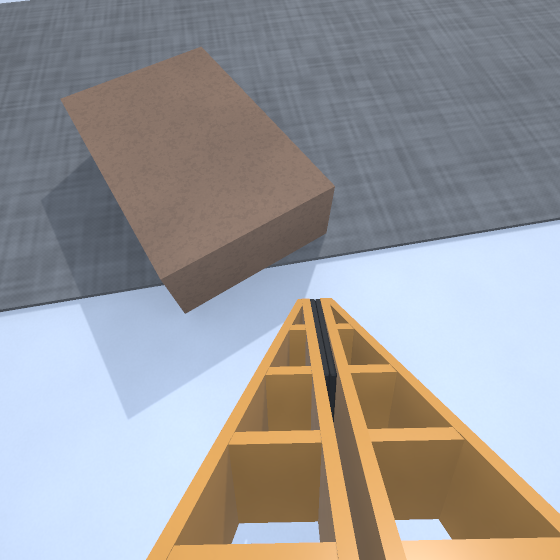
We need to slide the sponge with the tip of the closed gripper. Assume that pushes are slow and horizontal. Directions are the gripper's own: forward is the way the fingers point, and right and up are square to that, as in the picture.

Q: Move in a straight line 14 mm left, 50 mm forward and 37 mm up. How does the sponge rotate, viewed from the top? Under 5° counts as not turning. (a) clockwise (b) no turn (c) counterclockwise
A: c

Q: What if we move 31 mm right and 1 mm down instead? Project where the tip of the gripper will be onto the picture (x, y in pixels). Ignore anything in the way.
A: (412, 322)
